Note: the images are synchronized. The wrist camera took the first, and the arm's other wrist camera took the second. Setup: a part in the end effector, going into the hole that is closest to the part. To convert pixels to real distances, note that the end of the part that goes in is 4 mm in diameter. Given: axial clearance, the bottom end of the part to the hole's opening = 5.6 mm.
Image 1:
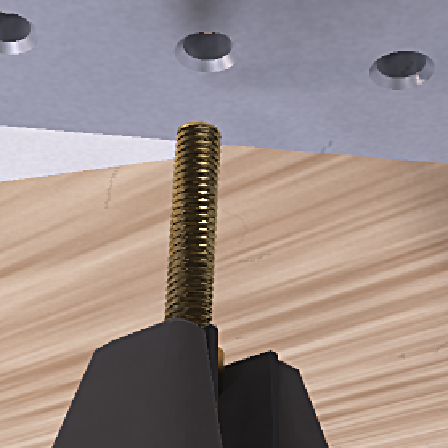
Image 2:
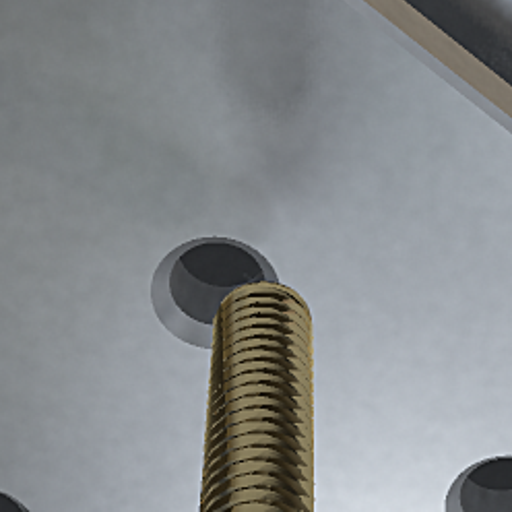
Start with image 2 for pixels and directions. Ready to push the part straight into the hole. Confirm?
No. Swing the part's rear end 2.7 deg left, pivoting on its tip. Move the part 2.1 mm left and 2.9 mm away from the camera. Then guide it straight in.
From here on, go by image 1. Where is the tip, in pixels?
(198, 132)
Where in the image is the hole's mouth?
(207, 52)
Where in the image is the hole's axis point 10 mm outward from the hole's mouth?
(206, 154)
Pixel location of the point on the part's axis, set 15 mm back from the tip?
(189, 292)
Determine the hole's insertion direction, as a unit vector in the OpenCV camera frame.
[0.01, -0.94, 0.35]
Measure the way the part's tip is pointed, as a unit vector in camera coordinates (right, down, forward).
[0.05, -0.94, 0.33]
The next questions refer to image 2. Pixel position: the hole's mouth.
(215, 293)
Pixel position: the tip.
(263, 321)
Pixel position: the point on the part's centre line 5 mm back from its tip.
(260, 403)
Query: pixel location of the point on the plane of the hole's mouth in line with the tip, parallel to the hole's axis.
(272, 241)
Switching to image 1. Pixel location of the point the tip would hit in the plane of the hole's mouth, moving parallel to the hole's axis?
(199, 77)
